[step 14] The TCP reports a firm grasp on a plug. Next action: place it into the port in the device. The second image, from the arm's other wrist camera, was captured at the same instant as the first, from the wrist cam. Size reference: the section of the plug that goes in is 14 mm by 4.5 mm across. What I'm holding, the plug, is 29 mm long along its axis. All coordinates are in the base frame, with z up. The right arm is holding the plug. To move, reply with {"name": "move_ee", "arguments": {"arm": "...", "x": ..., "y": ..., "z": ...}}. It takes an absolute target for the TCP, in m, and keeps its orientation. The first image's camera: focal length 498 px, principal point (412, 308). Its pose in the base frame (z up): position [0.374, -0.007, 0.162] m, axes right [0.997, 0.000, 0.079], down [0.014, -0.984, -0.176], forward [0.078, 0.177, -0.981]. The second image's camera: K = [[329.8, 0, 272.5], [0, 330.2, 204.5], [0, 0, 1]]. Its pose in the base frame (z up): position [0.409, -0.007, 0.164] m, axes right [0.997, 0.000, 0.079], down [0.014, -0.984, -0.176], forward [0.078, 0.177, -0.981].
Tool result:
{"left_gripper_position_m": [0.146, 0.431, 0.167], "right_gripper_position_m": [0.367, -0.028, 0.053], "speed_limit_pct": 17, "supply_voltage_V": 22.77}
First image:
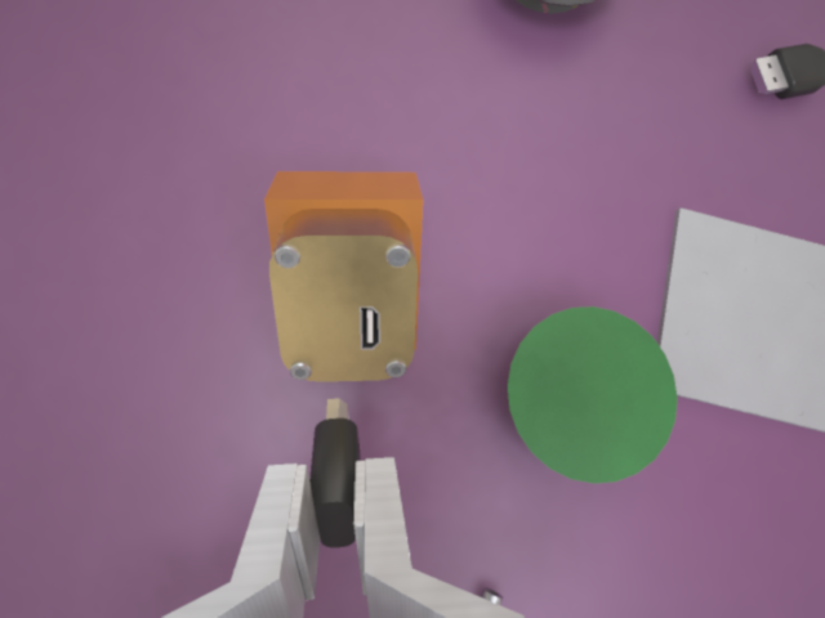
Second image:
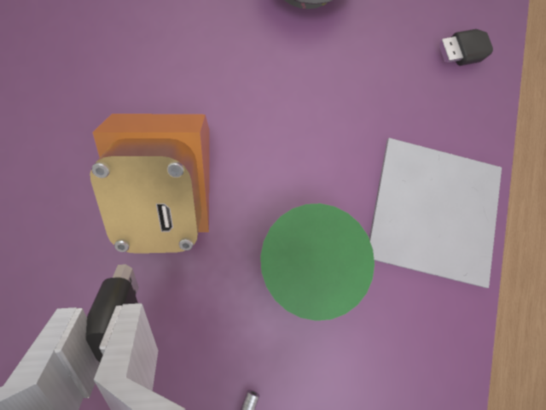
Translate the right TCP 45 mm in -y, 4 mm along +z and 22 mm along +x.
{"name": "move_ee", "arguments": {"arm": "right", "x": 0.389, "y": -0.073, "z": 0.057}}

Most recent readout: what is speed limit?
17%
